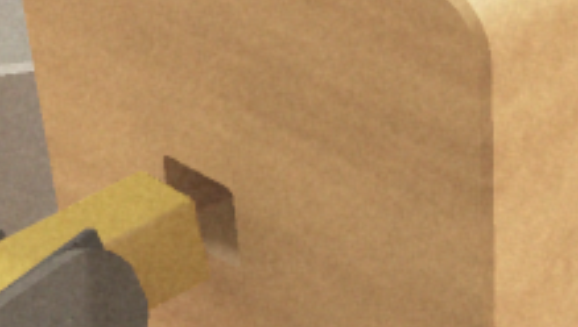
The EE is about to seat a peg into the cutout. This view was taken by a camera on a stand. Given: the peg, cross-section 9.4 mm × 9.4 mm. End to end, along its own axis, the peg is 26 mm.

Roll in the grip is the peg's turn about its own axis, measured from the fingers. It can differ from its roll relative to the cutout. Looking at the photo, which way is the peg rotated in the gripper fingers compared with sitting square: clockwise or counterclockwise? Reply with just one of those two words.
clockwise
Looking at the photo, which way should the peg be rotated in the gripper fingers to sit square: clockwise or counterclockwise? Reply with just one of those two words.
counterclockwise
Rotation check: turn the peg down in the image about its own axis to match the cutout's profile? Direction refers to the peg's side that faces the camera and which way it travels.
yes
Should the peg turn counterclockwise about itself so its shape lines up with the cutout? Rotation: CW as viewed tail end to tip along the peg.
no
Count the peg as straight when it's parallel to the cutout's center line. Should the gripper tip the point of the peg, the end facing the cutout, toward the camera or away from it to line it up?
Away from it
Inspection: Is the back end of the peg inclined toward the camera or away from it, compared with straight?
The back end is inclined 8° away from the camera.
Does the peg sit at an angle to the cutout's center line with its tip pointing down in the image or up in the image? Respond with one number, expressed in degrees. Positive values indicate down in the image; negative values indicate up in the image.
5
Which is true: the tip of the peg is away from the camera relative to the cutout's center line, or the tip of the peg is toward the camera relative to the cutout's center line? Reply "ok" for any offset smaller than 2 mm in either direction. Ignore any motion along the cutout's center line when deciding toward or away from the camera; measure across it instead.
ok
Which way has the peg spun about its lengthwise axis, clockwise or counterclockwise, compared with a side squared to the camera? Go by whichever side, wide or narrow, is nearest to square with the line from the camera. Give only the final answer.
clockwise
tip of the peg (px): (178, 222)
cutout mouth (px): (201, 211)
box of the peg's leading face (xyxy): [146, 172, 211, 272]
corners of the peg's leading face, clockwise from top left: (146, 172), (193, 199), (211, 272), (165, 244)
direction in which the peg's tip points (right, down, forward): [0.77, -0.49, 0.41]
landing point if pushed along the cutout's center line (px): (193, 213)
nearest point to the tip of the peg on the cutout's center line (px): (187, 221)
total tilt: 10°
